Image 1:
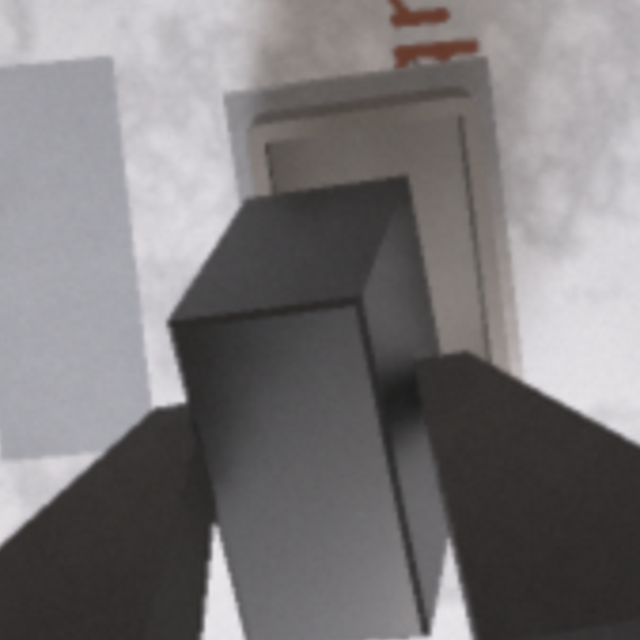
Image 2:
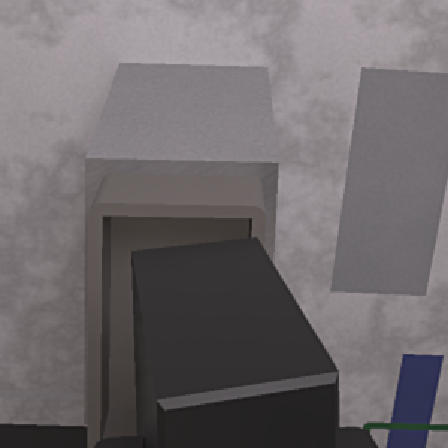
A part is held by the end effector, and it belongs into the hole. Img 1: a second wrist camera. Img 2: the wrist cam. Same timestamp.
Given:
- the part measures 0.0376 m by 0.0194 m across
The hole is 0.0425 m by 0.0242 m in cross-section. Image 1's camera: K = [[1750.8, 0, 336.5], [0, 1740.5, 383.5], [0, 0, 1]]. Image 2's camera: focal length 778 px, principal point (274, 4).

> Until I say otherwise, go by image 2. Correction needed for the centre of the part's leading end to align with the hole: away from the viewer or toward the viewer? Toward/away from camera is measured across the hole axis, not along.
away
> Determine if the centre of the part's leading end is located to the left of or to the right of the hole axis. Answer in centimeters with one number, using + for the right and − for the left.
0.40
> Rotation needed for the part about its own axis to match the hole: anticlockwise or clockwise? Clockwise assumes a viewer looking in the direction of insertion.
clockwise
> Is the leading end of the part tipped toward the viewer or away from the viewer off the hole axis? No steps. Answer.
away
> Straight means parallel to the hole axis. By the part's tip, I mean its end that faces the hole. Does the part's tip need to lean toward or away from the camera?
It needs to lean toward the camera.
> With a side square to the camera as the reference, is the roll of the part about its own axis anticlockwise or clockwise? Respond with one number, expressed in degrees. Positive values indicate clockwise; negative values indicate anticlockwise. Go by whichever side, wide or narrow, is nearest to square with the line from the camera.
14
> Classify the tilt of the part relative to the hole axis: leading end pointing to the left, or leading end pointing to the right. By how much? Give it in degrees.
left, 10°
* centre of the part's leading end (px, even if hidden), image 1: (357, 333)
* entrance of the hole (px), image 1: (386, 297)
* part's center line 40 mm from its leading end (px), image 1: (302, 482)
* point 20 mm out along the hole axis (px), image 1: (393, 337)
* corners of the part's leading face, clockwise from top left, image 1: (254, 201), (403, 179), (455, 459), (314, 475)
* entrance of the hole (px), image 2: (174, 336)
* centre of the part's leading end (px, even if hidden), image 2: (197, 359)
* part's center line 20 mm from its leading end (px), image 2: (220, 438)
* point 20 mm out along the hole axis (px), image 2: (165, 420)
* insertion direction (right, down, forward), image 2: [-0.06, -0.18, 0.98]
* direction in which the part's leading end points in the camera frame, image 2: [-0.24, -0.07, 0.97]
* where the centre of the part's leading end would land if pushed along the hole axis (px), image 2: (199, 326)
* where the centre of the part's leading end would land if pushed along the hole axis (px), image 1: (355, 315)
